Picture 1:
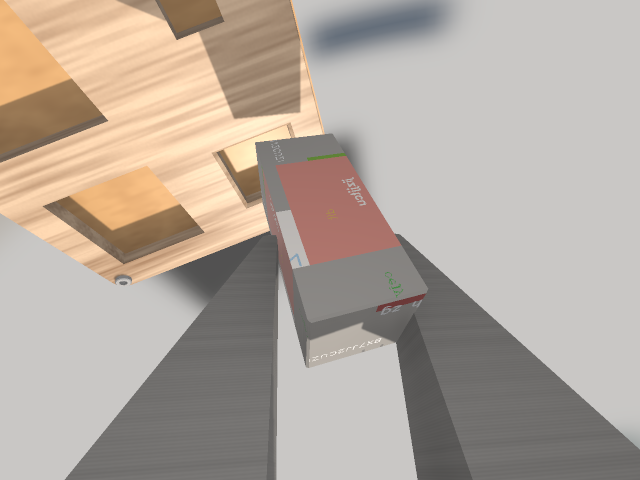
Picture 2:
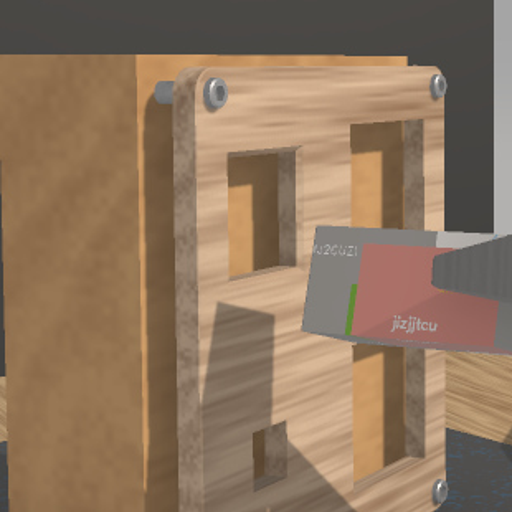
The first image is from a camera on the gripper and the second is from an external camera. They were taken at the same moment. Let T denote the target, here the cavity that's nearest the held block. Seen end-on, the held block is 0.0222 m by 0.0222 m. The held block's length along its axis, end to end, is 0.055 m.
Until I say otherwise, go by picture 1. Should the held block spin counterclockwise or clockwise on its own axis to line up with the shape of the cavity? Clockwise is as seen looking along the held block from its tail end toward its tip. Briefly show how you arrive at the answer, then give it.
Across its tip, its midline runs from (260, 174) to (327, 165)
Matched to the cavity, that would run from (262, 182) to (327, 157)
So it's rolled about 16° clockwise
Answer: counterclockwise
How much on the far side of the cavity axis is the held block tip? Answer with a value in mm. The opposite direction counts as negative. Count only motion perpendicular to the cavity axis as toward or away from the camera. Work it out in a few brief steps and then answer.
Picture 1: tip at (294, 169), cavity at (266, 169)
Picture 2: tip at (334, 285), cavity at (267, 214)
Let g be the gap along the axis, d the offset away from picture 1's camera, and s the offset to the right in picture 1
s ≈ 9.3 mm
In picture 1 it looks 2.3 mm out along the axis: 0.59 g + 0.81 d - 0.05 s = 2.3
In picture 2 it looks 14.9 mm out along the axis: 0.83 g - 0.04 d - 0.56 s = 14.9
Solving: g = 23.6 mm, d = -13.8 mm
Answer: -13.8
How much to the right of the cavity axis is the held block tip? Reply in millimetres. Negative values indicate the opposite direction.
9.3
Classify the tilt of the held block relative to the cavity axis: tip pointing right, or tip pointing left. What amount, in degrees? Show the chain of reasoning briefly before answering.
Tip at (294, 169)
50 mm back along its center line: (352, 311)
If it were straight, that would be at (352, 311)
The difference has a component of 0.0 px left
At about 4.85 px/mm, that's 0.0 / 4.85 = 0.0 mm
Its tail end leans asin(0.0 / 50) = 0° that way
Answer: 0°
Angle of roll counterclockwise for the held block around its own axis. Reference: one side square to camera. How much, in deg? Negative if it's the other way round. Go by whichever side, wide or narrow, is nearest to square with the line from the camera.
-17
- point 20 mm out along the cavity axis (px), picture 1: (276, 203)
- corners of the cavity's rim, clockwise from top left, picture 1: (216, 154), (288, 126), (307, 182), (247, 205)
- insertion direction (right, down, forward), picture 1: [-0.29, -0.73, 0.62]
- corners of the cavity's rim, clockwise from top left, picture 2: (230, 158), (300, 151), (301, 267), (232, 282)
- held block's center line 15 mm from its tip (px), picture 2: (396, 289)
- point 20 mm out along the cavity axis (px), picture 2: (344, 218)
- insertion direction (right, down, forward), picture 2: [-0.93, -0.03, 0.37]
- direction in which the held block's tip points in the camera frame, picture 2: [-0.93, -0.03, 0.37]
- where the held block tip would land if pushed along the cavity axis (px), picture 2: (242, 279)
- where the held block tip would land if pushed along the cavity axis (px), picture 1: (279, 130)
